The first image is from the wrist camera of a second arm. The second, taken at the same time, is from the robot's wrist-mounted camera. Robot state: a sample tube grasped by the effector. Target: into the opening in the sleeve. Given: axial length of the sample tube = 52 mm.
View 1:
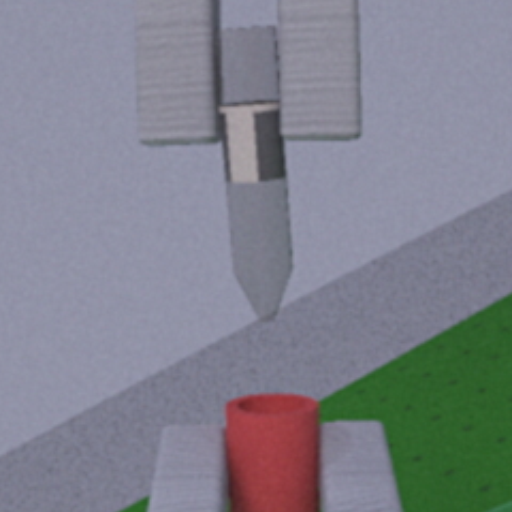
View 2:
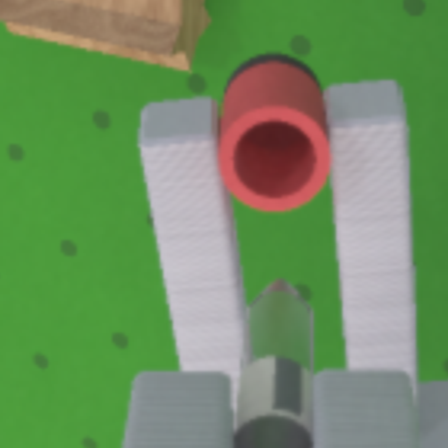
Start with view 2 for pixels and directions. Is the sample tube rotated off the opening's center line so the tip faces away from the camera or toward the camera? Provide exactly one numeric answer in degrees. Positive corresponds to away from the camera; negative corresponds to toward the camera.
-8
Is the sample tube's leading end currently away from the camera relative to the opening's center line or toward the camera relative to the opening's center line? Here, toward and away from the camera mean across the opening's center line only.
Away
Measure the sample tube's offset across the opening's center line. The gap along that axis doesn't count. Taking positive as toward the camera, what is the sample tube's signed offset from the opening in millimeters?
-14 mm
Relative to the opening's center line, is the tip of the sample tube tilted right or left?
Right
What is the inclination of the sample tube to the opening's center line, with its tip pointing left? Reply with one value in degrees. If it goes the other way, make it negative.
-2
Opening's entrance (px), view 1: (271, 404)
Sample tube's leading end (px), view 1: (267, 320)
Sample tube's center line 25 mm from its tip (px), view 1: (256, 181)
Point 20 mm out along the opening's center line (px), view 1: (269, 303)
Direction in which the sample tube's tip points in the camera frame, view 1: [0.08, 0.93, 0.36]
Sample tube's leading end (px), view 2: (280, 285)
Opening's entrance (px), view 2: (274, 159)
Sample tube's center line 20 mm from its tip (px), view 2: (277, 362)
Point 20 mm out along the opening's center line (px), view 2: (275, 206)
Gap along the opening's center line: 19 mm
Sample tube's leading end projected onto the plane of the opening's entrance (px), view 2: (279, 235)
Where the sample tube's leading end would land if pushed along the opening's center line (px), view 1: (269, 423)
